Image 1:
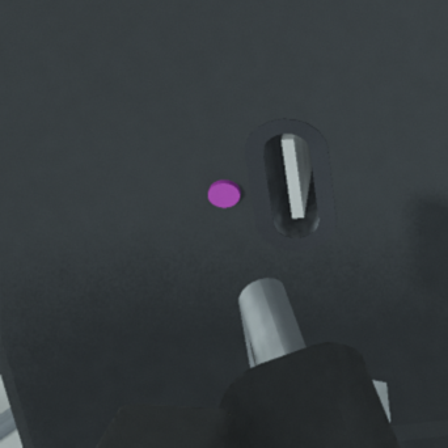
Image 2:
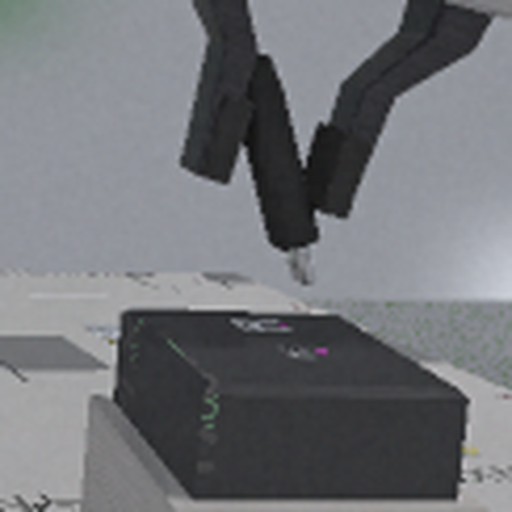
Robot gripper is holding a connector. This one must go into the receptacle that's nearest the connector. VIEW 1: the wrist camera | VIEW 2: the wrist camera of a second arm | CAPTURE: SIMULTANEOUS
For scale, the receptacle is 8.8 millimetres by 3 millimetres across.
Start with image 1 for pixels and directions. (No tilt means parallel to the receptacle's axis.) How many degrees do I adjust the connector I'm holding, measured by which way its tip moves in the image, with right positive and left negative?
20°
